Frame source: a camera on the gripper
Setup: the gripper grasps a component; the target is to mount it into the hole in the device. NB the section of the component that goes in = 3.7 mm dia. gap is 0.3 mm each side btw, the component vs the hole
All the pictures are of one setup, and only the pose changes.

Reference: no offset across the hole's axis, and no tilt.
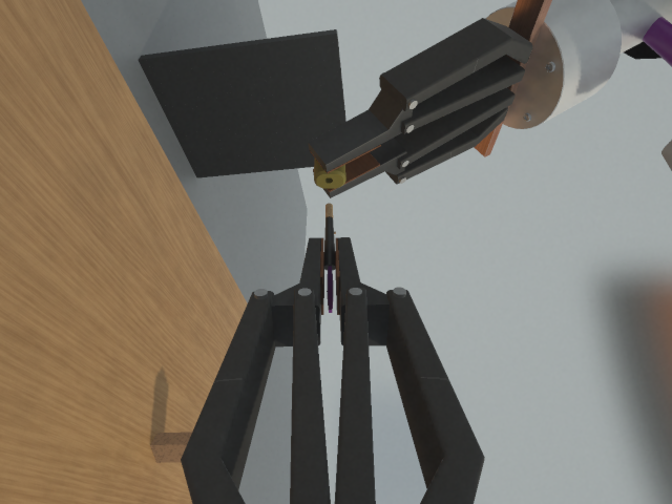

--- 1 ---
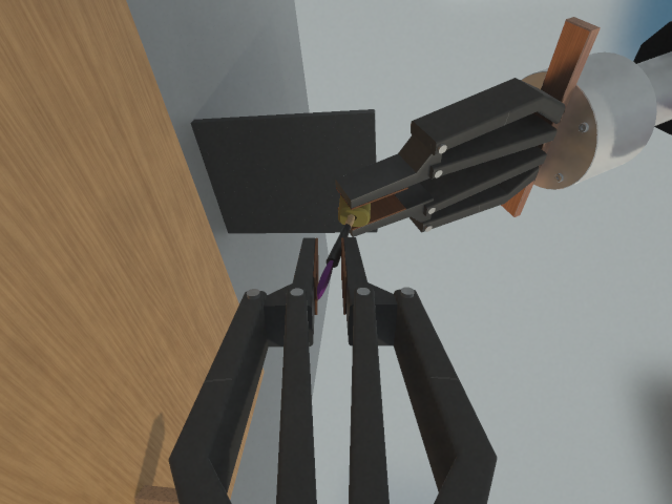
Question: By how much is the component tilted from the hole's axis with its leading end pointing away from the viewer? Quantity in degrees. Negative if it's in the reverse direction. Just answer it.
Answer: +6
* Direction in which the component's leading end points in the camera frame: [0.30, -0.64, 0.71]
